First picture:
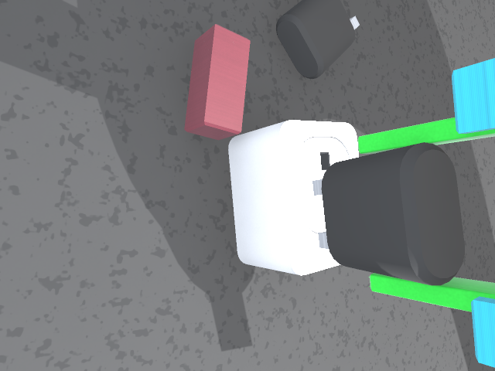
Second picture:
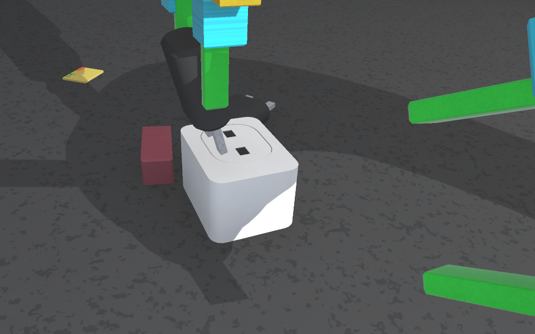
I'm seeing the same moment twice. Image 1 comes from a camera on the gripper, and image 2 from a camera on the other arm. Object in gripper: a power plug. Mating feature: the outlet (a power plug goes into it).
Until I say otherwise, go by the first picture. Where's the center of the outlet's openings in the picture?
x=327, y=184
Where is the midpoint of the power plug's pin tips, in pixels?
x=319, y=213
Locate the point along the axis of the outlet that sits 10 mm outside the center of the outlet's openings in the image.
x=344, y=183
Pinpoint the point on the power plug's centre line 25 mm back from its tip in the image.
x=356, y=213
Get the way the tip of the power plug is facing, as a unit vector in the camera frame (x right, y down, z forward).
[-0.35, 0.06, 0.93]
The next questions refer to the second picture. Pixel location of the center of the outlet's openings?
x=235, y=142
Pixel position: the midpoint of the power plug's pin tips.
x=215, y=142
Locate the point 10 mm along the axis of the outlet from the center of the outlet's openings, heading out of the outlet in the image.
x=236, y=127
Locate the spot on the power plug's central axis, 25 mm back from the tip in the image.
x=203, y=102
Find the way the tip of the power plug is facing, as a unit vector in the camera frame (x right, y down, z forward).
[0.19, 0.79, 0.58]
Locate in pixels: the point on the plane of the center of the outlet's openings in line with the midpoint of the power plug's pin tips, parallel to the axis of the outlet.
x=216, y=156
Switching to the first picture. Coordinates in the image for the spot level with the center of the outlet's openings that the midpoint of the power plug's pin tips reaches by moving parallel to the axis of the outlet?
x=304, y=213
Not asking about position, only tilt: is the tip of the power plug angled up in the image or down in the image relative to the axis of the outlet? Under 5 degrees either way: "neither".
neither
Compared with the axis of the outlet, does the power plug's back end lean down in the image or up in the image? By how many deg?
1 degree up
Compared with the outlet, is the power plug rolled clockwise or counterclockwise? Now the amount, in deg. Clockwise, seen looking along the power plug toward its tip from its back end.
0 degrees
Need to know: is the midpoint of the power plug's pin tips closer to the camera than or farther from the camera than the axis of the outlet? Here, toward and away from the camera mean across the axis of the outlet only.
Closer
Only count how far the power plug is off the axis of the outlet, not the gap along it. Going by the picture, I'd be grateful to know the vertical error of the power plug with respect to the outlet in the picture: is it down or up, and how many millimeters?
Down, 12.8 mm
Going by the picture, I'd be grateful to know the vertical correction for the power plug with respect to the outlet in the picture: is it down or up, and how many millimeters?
Up, 12.8 mm
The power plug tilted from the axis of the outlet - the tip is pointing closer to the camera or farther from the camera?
Farther
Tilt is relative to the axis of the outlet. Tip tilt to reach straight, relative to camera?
15° toward the camera.
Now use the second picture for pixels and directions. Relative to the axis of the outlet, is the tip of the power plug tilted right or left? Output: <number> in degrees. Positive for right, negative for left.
14
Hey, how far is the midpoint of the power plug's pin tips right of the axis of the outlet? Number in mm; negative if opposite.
-11.2
